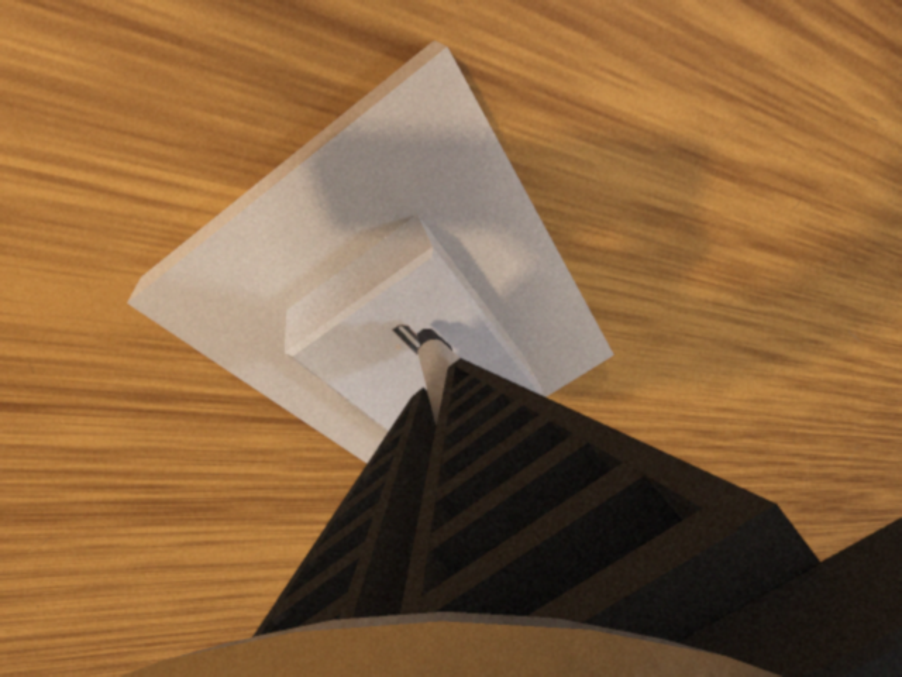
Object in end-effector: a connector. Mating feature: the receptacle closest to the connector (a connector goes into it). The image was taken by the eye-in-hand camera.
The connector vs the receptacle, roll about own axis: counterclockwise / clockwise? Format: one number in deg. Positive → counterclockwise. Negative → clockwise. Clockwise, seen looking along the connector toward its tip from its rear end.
6

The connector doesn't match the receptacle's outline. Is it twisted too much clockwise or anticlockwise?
anticlockwise

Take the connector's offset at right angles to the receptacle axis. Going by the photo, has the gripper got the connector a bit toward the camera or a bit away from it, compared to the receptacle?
A bit toward the camera, 3.5 mm.

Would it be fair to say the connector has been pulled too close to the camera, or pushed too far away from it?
pulled

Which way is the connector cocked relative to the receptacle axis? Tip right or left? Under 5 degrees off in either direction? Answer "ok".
ok

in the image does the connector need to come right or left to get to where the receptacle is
left

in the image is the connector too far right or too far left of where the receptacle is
too far right
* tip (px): (436, 341)
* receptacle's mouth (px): (410, 338)
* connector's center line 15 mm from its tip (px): (445, 371)
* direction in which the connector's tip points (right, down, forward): [-0.21, -0.58, 0.79]
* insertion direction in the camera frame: [-0.24, -0.60, 0.77]
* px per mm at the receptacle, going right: 3.0
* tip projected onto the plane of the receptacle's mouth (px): (429, 323)
